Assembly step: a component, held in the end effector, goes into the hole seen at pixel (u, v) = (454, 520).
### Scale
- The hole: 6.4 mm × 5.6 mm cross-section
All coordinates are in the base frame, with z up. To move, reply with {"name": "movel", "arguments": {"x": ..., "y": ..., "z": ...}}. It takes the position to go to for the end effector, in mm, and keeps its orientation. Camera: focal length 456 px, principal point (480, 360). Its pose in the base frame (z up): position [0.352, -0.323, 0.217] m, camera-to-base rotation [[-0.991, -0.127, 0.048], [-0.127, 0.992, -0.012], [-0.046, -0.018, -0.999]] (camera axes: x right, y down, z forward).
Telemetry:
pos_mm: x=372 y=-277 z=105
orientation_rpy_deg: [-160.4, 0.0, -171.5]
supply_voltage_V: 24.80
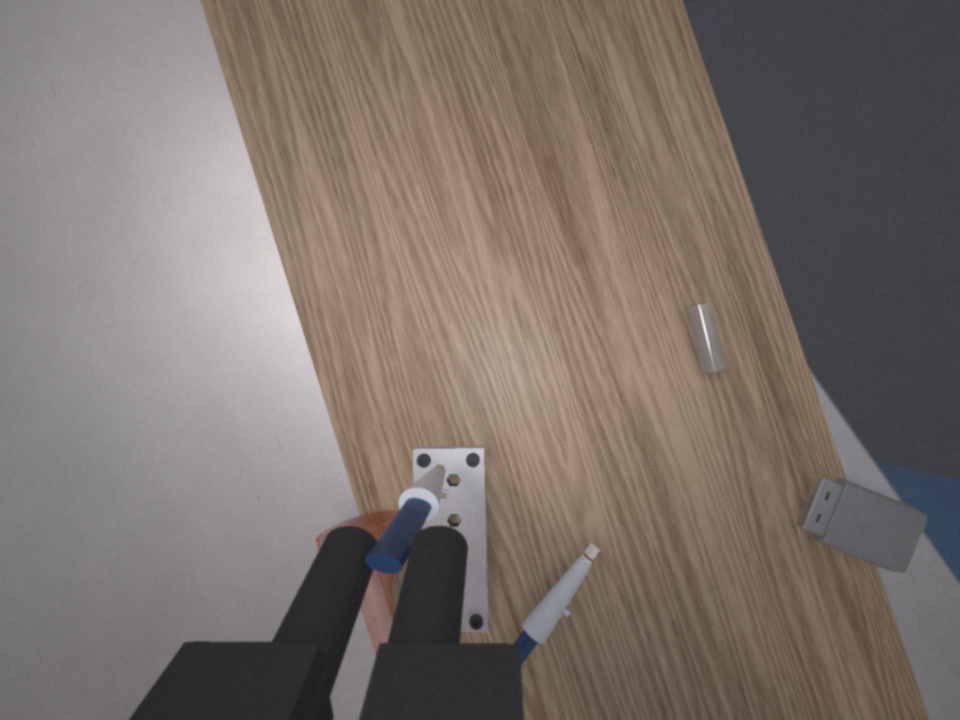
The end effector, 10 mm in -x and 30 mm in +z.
{"name": "movel", "arguments": {"x": 362, "y": -277, "z": 135}}
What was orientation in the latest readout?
[-160.4, 0.0, -171.5]
